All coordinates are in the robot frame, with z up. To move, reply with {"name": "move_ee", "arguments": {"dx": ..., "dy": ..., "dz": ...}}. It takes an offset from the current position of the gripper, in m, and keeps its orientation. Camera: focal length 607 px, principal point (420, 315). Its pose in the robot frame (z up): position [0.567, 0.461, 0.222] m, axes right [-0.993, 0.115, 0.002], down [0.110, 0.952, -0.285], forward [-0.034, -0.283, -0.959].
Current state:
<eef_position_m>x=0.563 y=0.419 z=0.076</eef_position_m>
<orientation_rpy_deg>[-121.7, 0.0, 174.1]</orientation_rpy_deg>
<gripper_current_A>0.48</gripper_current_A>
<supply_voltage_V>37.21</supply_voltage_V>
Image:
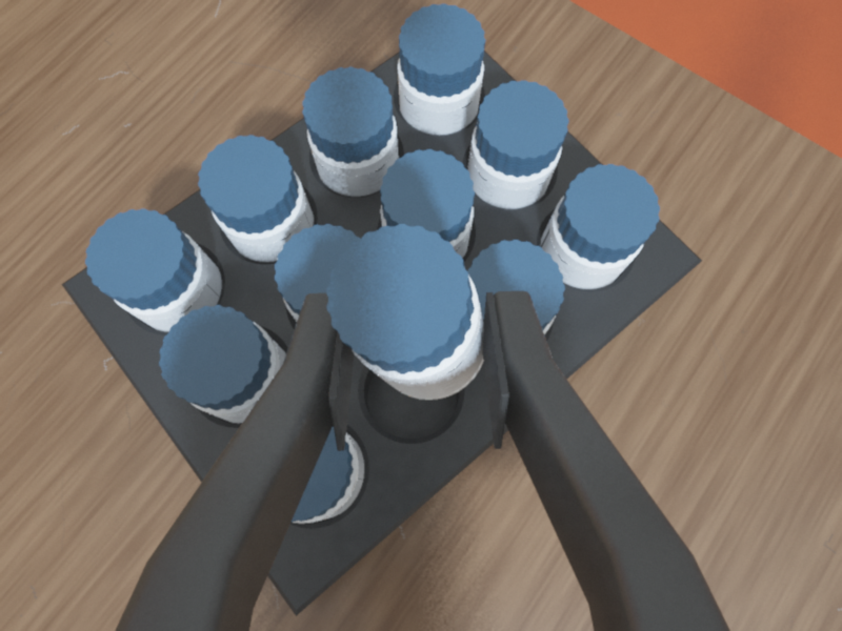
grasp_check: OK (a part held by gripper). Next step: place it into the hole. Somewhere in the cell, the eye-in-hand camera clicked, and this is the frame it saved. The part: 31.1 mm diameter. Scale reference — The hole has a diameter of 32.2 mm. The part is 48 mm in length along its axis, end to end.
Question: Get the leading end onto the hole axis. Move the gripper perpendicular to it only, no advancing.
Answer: {"name": "move_ee", "arguments": {"dx": 0.007, "dy": 0.005, "dz": 0.000}}
